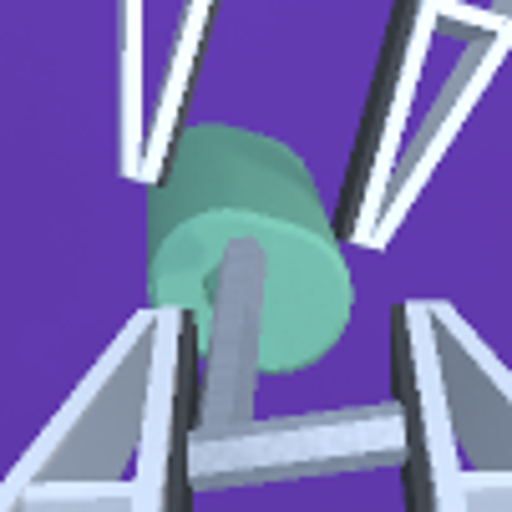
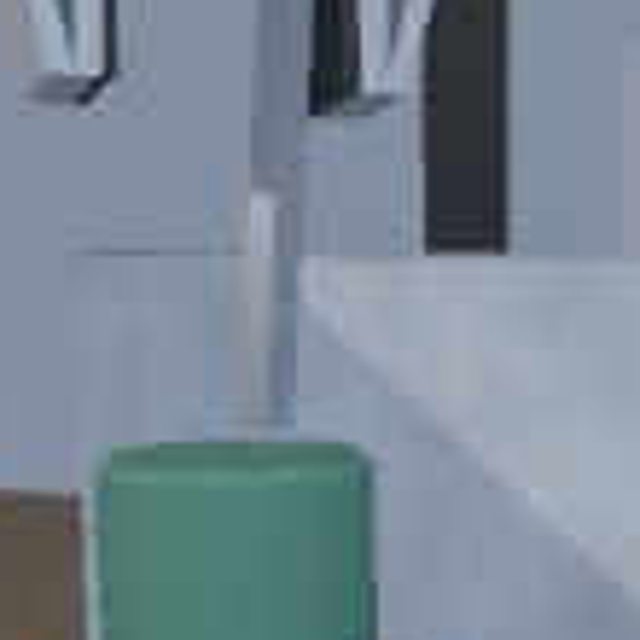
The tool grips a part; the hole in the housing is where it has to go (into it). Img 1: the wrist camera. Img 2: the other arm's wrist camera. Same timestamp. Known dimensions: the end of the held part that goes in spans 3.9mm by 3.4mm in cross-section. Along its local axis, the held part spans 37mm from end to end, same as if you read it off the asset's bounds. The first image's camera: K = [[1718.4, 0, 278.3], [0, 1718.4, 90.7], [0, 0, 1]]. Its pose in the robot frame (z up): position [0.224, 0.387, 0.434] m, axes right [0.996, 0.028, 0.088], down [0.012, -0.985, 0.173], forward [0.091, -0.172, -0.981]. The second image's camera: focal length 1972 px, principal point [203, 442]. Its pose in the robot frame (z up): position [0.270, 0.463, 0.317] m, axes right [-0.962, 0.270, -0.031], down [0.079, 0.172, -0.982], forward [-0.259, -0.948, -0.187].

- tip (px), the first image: [244, 255]
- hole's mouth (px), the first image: [227, 288]
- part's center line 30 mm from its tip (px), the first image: [223, 423]
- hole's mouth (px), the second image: [267, 453]
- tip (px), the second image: [265, 427]
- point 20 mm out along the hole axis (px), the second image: [259, 135]
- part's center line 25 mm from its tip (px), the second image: [284, 18]
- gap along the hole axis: 2.3 mm
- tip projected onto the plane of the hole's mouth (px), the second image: [266, 463]
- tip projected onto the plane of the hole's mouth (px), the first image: [242, 247]
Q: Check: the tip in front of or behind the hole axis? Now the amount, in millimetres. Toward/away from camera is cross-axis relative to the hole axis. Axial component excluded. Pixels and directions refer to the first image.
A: in front, 3.4 mm
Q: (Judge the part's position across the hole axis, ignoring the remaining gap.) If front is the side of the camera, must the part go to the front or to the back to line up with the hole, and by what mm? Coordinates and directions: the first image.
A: To the back, 3.4 mm.
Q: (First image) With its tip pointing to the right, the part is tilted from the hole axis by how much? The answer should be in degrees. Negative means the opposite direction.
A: 7
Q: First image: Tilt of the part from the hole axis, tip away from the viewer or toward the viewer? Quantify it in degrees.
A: toward, 4°
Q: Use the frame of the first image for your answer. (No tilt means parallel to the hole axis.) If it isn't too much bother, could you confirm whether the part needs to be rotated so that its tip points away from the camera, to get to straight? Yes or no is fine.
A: Yes
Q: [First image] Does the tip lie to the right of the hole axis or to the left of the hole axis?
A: right
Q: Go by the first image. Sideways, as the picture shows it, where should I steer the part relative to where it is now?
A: Further left
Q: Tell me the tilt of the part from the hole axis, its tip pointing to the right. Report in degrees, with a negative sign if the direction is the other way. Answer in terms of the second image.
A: -4
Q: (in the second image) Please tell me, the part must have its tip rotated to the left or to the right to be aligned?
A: To the right.
